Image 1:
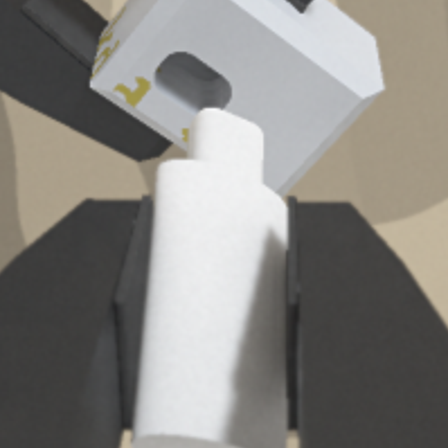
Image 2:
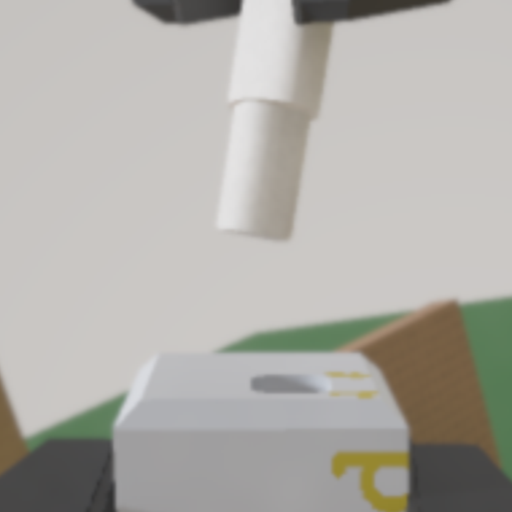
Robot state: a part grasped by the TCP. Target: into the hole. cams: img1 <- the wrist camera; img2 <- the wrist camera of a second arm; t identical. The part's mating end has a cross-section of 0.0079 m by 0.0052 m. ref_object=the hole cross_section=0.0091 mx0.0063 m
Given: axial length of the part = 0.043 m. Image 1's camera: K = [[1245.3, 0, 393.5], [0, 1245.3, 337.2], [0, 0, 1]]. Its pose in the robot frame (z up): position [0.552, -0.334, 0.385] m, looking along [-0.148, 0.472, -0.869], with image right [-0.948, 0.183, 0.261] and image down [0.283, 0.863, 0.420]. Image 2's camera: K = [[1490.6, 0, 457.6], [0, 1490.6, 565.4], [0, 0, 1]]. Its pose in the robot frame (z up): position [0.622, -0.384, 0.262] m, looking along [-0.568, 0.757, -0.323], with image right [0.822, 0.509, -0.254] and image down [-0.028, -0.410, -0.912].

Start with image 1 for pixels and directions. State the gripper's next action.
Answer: Swing the part's tail end 12° toward the viewer, pivoting on its tip. Twist it 11° clockwise, as seen from its tail end. Move the part 3.9 mm to the left and 0.6 mm away from the viewer. Then slide it straight in.
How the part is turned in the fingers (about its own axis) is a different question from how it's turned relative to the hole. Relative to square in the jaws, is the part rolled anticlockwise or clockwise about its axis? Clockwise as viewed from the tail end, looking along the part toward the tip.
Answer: Clockwise
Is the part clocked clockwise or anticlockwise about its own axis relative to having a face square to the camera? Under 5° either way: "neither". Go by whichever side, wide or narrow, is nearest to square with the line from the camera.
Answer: Clockwise
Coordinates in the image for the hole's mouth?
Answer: [193, 85]
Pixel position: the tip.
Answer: [226, 131]
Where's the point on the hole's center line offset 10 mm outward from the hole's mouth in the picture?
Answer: [190, 128]
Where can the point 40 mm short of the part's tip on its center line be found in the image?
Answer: [212, 430]
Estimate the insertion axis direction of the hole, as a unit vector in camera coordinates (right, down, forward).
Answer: [-0.09, -0.62, 0.78]
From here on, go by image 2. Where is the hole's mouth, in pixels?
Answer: [290, 383]
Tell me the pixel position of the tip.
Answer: [253, 235]
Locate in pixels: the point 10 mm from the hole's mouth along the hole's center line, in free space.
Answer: [289, 254]
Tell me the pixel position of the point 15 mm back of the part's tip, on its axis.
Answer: [284, 39]
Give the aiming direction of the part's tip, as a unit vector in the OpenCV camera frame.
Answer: [-0.18, 0.97, 0.15]
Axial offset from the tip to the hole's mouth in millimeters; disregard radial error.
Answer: 11.2 mm
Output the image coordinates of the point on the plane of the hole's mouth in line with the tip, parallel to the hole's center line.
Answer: [255, 377]
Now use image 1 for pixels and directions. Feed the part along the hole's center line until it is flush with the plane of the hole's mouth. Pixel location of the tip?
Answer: [227, 83]
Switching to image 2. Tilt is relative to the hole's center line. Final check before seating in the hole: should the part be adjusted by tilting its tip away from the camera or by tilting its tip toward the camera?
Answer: It should be adjusted by tilting its tip 7° away from the camera.
